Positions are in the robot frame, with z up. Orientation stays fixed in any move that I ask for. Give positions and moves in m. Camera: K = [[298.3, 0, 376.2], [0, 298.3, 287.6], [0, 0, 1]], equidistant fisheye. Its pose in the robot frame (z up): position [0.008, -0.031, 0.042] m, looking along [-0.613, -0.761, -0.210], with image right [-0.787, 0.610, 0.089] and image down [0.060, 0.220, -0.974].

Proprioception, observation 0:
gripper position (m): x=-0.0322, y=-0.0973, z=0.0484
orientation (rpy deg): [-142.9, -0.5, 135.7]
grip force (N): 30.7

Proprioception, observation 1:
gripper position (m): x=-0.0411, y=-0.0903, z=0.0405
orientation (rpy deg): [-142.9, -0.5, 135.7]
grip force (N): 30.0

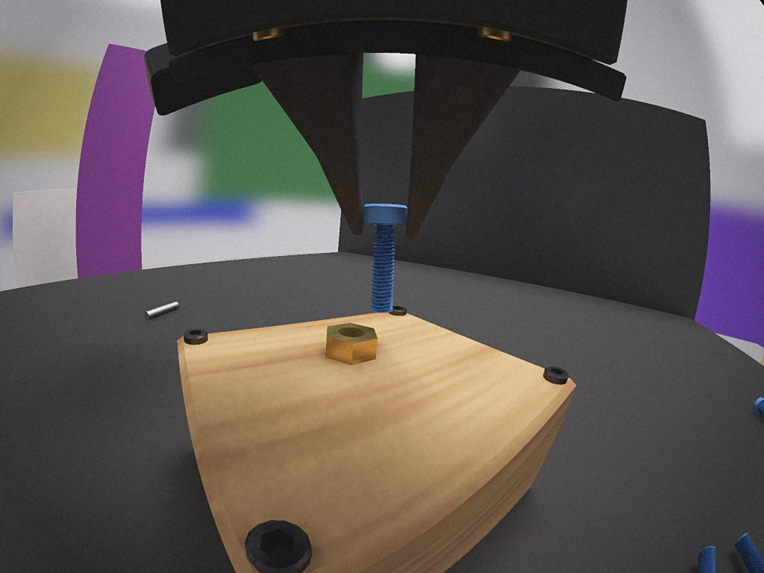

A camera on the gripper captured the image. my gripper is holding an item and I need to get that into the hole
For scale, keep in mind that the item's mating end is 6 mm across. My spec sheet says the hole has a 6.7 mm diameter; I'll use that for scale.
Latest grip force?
30.0 N

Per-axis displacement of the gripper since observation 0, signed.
x=-0.0089, y=0.0070, z=-0.0079

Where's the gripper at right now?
x=-0.0411, y=-0.0903, z=0.0405

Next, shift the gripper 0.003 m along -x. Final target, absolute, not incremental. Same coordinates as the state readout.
x=-0.0441, y=-0.0903, z=0.0405
